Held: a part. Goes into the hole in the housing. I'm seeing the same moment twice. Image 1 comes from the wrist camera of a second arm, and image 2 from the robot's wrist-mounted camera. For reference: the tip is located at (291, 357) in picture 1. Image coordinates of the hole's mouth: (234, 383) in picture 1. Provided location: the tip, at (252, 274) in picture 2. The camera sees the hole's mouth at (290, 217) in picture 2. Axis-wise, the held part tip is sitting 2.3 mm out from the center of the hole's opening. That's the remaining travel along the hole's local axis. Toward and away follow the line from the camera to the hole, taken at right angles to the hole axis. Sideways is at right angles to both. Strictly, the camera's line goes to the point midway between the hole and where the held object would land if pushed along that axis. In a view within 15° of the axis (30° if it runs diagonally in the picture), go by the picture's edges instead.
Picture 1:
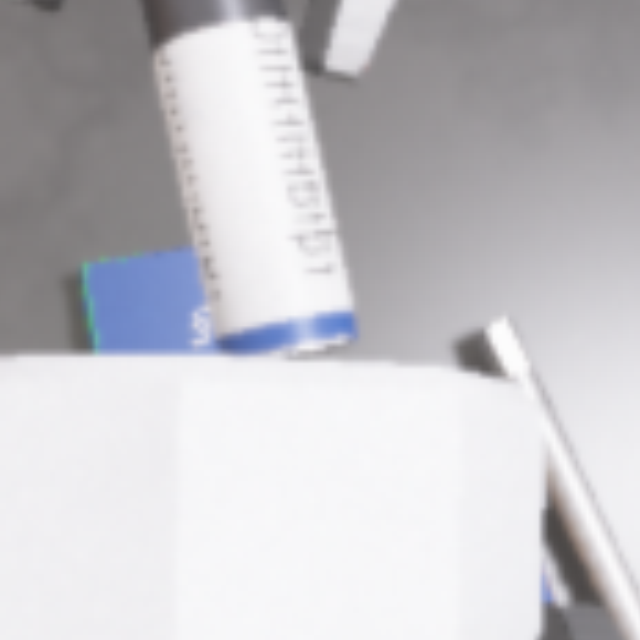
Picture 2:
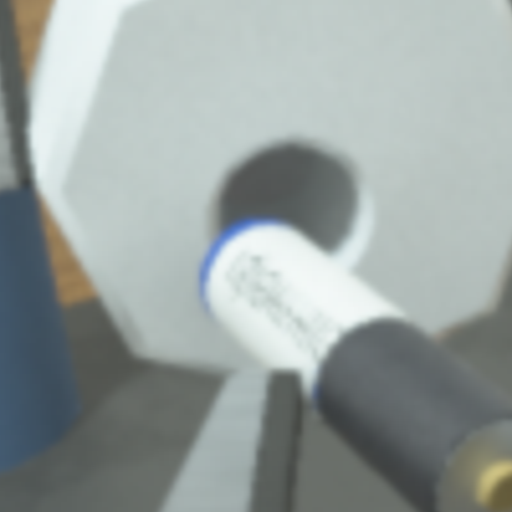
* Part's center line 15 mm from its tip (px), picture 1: (248, 163)
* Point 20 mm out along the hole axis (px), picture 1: (240, 113)
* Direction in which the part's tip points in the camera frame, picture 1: [0.21, 0.98, -0.05]
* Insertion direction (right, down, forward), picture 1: [-0.02, 1.00, -0.05]
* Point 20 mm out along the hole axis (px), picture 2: (335, 304)
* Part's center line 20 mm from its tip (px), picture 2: (349, 357)
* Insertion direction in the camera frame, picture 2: [-0.22, -0.34, 0.92]
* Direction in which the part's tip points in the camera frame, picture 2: [-0.44, -0.30, 0.85]
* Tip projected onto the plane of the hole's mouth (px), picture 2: (248, 264)
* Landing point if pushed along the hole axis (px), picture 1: (290, 387)
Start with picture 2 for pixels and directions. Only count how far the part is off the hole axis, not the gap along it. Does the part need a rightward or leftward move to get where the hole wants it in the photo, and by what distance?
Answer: Rightward, 5.2 mm
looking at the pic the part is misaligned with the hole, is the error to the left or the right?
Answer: to the left
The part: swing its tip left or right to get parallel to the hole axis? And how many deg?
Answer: Right, 13.0 degrees
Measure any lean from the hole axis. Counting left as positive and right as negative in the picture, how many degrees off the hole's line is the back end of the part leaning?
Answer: -13.0°
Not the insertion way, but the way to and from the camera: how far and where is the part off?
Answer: 2.4 mm too far from the camera
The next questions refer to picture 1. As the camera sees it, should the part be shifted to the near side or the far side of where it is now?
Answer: the near side
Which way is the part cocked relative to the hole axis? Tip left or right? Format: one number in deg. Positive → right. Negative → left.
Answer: +13.6
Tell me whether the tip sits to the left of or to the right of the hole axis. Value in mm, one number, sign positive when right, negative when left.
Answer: +4.1
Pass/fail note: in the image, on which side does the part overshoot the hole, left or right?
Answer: Right
